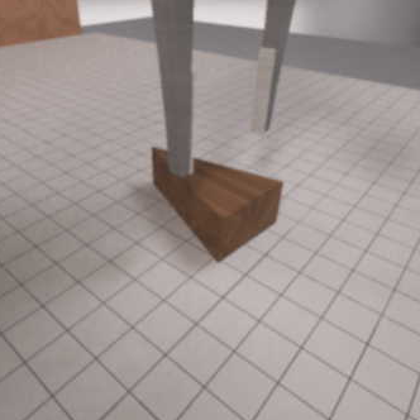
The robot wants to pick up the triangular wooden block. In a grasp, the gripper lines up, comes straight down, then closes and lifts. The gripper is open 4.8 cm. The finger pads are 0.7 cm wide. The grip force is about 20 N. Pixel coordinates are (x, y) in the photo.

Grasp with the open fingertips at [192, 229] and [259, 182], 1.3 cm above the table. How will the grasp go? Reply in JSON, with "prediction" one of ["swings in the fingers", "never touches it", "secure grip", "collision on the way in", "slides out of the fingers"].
{"prediction": "secure grip"}
